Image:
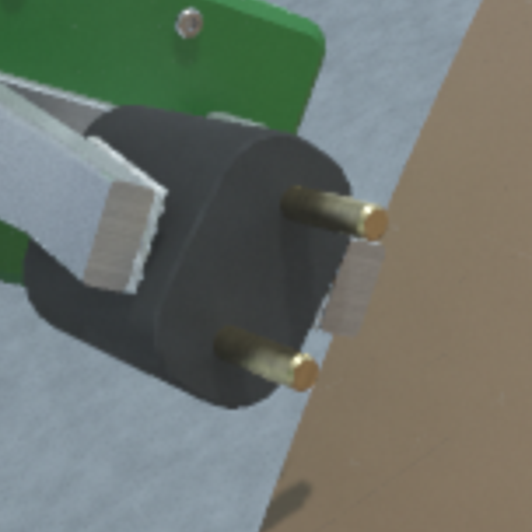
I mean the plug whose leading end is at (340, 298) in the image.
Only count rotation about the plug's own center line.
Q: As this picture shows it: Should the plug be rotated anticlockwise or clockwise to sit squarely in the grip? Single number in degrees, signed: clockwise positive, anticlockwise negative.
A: -15

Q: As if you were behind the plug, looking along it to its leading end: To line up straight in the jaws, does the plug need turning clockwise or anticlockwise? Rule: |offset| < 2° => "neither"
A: clockwise

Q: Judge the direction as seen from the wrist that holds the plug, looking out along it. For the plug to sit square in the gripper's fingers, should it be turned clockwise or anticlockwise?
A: clockwise

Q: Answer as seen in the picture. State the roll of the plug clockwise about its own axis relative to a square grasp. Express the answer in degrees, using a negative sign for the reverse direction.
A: 15
